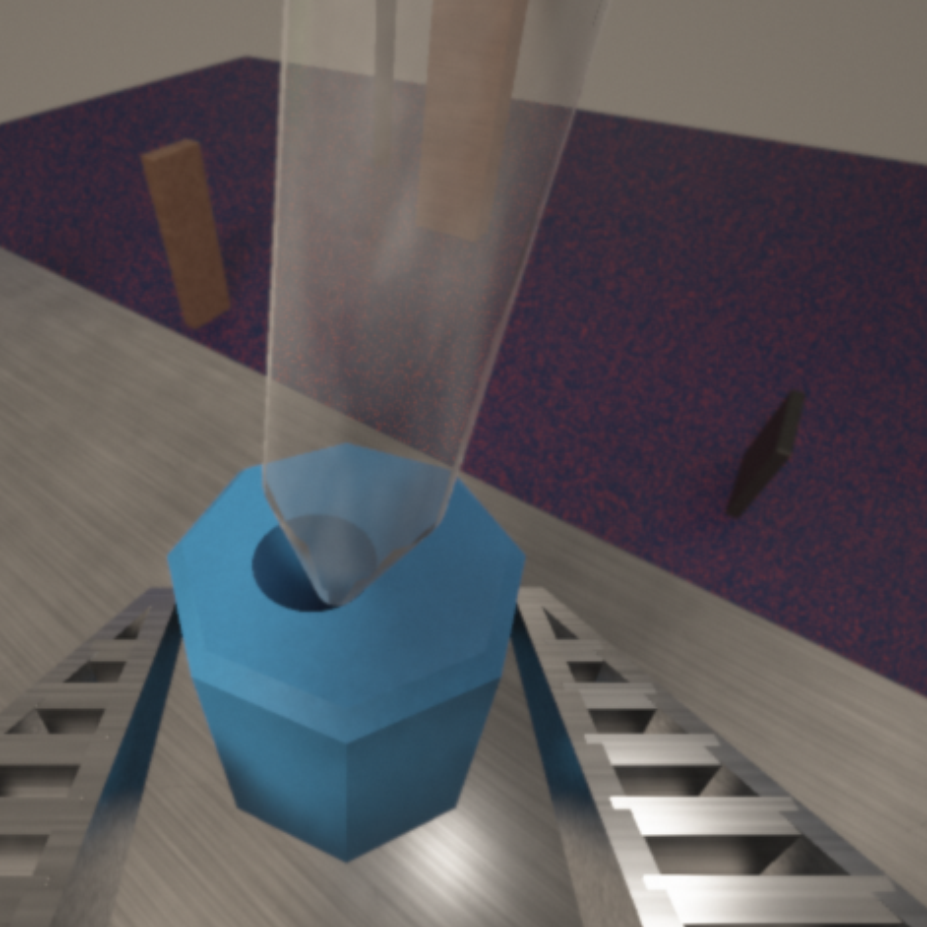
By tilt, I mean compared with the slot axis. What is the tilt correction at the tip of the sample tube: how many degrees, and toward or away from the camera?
1.6° away from the camera
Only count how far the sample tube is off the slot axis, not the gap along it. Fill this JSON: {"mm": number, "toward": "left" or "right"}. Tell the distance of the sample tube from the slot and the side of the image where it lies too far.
{"mm": 2, "toward": "right"}
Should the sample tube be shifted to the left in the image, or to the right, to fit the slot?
It should be shifted to the left.
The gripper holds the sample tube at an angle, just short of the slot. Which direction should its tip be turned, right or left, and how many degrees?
Right, 7.4 degrees
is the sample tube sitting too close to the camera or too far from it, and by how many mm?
too close to the camera, 14 mm
